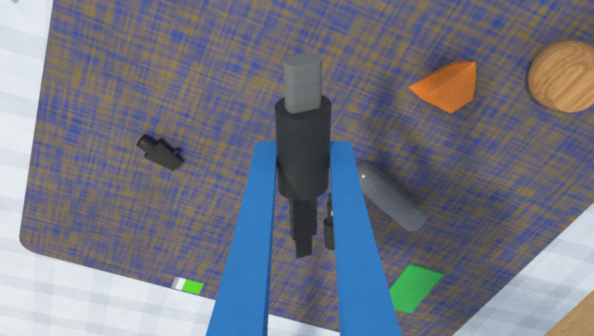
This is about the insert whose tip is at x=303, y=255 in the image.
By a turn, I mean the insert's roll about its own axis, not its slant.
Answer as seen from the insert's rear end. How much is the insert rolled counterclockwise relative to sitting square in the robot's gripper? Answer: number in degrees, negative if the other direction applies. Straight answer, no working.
20.3
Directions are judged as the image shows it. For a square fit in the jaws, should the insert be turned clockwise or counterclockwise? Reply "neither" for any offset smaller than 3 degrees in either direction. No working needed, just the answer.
clockwise
